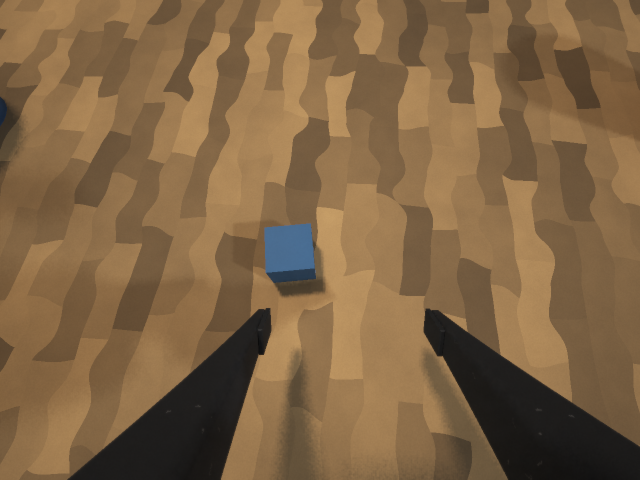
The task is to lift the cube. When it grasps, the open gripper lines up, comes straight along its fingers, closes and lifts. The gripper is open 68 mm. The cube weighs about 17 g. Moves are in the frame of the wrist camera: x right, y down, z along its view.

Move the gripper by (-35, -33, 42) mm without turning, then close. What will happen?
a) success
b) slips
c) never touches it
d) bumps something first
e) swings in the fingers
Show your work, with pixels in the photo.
Open fingertips: (223, 243) and (339, 243)
Their height above the table: 19 mm
Way in: clear.
The fingers overlap it by 14 mm from their tips.
Width at the pads: 26 mm
Once gripped, the pads press on it head-on.
Weight: about 17 g
Center of mass: (291, 254)
The pads can hold that.
Answer: a

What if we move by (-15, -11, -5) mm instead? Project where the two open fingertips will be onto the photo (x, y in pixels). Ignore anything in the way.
(235, 295) and (394, 296)

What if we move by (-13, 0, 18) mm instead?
(251, 309) and (385, 310)

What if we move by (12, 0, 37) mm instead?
(302, 302) and (422, 302)

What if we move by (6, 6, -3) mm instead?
(283, 334) and (440, 335)
